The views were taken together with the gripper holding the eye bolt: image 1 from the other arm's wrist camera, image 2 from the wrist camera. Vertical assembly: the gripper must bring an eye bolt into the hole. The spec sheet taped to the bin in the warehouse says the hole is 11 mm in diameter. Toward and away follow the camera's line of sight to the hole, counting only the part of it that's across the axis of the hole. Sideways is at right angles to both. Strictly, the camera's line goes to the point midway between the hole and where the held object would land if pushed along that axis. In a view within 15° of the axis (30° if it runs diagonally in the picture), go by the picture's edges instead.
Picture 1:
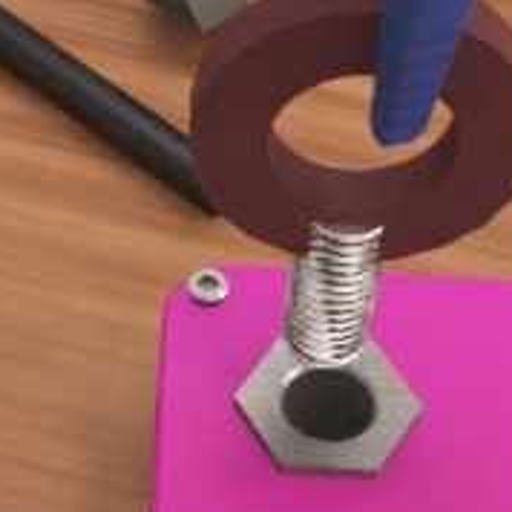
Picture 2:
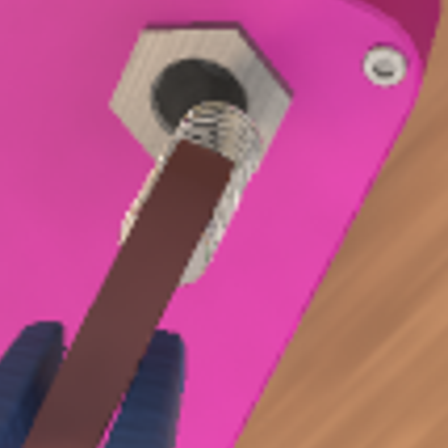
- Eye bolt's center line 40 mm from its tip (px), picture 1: (370, 79)
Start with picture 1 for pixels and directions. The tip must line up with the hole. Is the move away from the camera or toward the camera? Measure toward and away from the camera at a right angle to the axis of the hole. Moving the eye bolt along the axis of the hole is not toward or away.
Toward
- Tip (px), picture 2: (220, 138)
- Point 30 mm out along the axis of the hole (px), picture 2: (126, 250)
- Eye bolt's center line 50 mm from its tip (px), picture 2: (70, 427)
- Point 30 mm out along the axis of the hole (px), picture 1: (362, 221)
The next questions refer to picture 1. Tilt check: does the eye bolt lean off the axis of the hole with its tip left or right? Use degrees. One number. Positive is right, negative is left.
-0.3
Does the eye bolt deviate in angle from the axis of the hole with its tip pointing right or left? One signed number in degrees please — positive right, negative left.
-0.3
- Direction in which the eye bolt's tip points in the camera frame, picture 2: [0.10, -0.37, 0.92]
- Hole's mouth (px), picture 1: (328, 401)
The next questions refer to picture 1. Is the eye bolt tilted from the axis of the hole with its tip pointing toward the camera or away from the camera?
Away
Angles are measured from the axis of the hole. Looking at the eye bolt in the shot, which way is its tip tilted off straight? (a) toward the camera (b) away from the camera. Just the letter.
b
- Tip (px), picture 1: (323, 336)
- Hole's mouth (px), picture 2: (199, 103)
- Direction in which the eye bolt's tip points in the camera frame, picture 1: [-0.06, 0.57, 0.82]
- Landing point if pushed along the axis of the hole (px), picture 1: (316, 373)
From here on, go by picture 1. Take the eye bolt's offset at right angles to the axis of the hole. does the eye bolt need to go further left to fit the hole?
no
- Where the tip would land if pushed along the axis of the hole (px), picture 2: (234, 108)
